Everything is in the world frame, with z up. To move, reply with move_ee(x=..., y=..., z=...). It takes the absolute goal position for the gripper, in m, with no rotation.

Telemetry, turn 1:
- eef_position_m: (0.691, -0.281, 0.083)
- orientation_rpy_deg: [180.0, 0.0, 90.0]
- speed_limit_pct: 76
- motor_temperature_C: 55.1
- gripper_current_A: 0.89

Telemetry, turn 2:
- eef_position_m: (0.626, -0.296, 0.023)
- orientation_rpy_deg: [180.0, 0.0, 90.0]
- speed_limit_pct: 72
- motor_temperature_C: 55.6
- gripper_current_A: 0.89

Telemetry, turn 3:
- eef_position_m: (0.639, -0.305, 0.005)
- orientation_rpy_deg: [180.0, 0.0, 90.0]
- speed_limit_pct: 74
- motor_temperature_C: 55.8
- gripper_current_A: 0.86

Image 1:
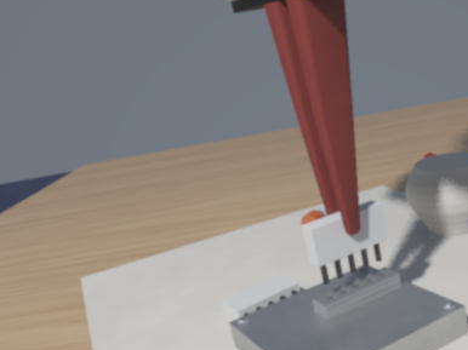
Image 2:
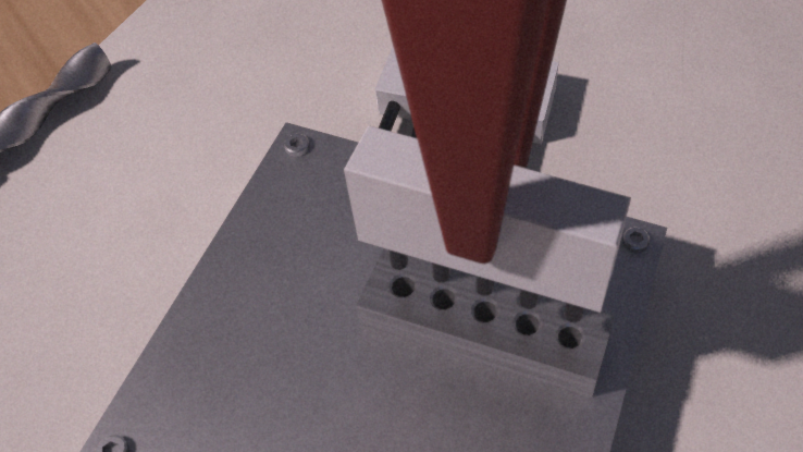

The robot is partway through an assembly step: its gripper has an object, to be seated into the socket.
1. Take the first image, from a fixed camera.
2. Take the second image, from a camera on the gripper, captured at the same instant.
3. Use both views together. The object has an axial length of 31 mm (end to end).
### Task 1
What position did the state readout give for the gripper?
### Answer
(0.639, -0.305, 0.005)

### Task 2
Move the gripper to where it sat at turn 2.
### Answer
move_ee(x=0.626, y=-0.296, z=0.023)

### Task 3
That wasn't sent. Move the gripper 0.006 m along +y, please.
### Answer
move_ee(x=0.639, y=-0.299, z=0.005)
